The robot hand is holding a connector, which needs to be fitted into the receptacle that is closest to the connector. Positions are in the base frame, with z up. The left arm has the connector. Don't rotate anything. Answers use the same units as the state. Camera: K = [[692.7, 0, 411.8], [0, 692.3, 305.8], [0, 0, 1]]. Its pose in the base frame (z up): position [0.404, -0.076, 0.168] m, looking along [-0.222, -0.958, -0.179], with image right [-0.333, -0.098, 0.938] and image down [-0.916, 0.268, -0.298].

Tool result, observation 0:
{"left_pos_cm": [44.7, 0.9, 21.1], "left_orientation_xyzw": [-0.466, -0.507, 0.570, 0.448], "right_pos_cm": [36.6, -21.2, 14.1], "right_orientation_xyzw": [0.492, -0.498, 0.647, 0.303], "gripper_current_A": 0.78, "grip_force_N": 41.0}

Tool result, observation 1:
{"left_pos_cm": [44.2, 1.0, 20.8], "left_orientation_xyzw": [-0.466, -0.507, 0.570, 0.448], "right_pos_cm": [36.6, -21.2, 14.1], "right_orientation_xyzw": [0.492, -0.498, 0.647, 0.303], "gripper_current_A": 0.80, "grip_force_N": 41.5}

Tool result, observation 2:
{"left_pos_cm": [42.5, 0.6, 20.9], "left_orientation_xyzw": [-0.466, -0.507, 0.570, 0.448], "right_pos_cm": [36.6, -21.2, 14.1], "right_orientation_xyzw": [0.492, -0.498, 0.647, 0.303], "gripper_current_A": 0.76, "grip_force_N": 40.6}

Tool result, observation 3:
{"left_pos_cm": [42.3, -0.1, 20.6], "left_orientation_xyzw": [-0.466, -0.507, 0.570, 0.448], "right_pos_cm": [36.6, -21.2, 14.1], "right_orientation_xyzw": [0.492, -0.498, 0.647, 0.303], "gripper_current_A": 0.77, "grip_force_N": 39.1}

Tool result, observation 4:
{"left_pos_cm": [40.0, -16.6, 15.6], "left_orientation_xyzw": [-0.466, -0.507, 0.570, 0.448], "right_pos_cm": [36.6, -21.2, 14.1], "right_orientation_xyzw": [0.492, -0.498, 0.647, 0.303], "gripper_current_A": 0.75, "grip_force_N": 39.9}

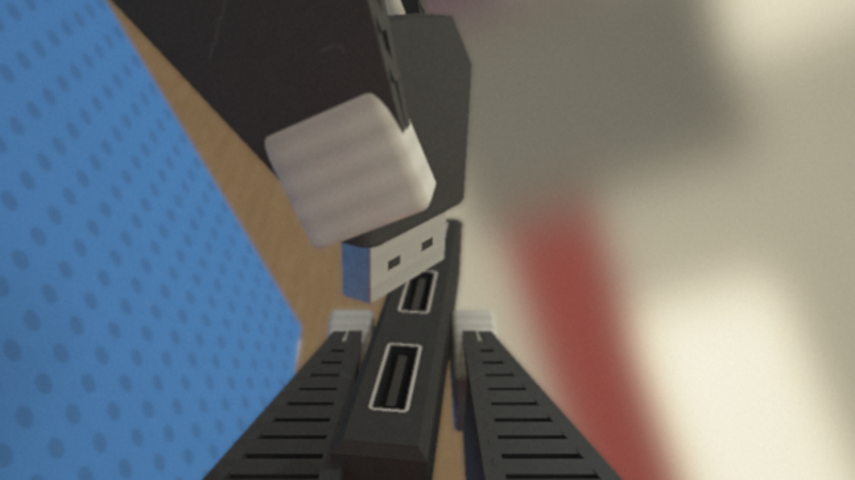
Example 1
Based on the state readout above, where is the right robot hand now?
[36.6, -21.2, 14.1]

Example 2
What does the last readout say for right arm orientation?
[0.492, -0.498, 0.647, 0.303]

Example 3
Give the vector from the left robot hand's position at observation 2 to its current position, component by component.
[-2.5, -17.2, -5.3]
